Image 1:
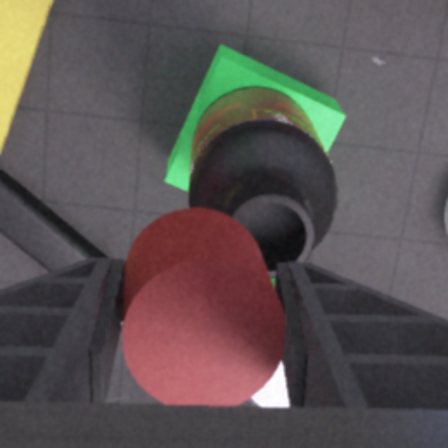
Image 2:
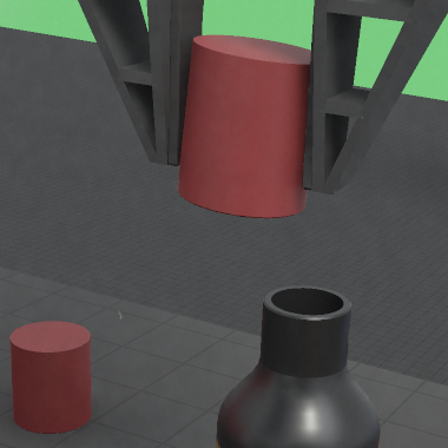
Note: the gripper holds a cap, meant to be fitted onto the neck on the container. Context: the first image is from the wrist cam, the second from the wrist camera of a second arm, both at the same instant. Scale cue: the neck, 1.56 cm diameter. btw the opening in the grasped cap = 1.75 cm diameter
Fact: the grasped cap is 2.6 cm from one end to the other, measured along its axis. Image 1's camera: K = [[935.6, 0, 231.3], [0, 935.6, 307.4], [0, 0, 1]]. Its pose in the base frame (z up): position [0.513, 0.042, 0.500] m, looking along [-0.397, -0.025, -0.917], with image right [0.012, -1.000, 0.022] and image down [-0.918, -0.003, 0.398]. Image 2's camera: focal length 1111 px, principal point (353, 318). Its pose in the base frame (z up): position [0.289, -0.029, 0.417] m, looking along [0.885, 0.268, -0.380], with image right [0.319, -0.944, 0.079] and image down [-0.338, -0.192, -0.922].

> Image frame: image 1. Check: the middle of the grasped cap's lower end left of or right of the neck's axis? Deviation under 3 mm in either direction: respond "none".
left
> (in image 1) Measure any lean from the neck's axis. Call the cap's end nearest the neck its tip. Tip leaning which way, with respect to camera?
Away from the camera.
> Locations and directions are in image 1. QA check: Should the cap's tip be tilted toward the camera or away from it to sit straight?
The tip should be tilted 1.7° toward the camera.
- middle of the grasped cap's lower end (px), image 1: (194, 274)
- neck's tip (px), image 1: (270, 237)
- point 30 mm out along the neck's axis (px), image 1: (282, 305)
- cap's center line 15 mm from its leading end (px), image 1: (200, 309)
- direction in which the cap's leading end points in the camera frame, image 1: [-0.09, -0.36, 0.93]
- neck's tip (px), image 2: (307, 301)
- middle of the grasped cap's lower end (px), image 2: (241, 198)
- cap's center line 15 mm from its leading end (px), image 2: (252, 112)
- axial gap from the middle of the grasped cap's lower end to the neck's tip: 16.7 mm
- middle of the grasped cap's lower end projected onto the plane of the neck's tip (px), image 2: (237, 288)
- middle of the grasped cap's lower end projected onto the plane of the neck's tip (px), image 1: (195, 239)
